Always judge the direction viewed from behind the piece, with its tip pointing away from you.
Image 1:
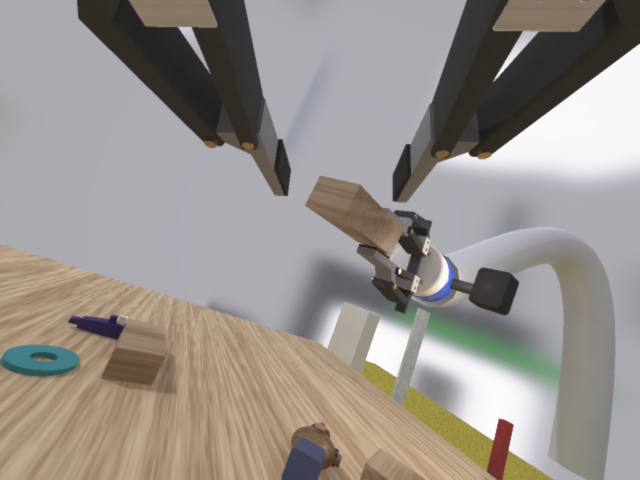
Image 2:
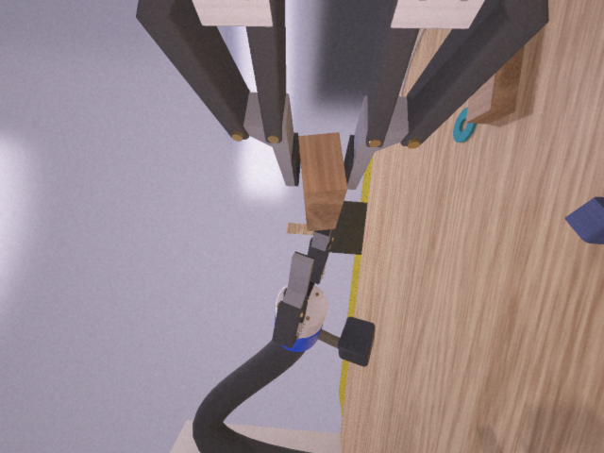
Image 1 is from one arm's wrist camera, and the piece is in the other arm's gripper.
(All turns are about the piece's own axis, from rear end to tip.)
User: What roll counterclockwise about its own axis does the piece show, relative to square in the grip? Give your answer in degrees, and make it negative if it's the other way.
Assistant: 9

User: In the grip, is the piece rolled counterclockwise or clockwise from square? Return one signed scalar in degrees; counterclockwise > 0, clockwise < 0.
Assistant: 9
